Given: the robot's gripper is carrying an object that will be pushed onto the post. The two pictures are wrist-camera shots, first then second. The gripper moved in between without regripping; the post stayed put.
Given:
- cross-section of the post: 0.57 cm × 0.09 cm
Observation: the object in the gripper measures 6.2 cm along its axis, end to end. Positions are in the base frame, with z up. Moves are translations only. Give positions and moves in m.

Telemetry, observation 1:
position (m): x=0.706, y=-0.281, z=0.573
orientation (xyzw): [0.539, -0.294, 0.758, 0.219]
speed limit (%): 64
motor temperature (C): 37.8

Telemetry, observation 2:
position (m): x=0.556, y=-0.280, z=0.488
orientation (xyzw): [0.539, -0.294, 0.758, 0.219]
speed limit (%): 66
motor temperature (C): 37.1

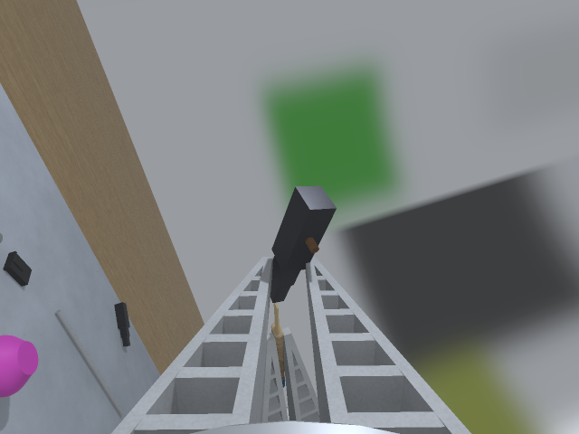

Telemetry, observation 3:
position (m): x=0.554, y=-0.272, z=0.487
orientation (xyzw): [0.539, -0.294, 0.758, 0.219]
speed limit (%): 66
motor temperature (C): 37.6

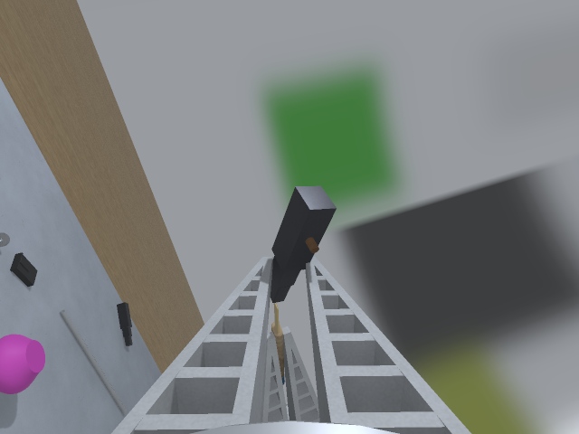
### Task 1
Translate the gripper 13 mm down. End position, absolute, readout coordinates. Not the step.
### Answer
x=0.554, y=-0.272, z=0.474
